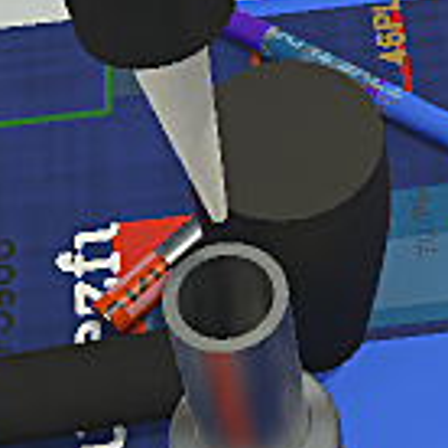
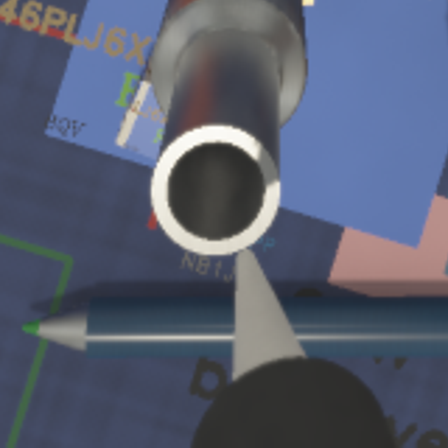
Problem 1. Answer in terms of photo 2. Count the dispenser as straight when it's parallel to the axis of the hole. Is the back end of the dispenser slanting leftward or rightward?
It slants rightward.
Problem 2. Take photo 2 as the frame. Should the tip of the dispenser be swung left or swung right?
It should be swung right.
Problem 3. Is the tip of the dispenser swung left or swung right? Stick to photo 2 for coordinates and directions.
It's swung left.
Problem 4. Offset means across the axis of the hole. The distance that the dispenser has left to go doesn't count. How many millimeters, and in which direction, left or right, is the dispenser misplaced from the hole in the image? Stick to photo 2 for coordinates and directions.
4.9 mm, right
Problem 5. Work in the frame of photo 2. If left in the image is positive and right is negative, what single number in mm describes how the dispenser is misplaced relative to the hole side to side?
-4.9 mm
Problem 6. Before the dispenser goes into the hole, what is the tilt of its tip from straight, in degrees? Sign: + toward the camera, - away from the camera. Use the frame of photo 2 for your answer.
-3°
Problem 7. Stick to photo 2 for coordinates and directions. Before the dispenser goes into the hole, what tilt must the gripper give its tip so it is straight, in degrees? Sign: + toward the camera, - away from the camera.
+3°
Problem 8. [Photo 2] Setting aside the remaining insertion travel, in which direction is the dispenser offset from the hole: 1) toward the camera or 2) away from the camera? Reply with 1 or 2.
2
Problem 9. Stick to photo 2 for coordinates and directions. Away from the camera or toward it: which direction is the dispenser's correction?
Toward the camera.
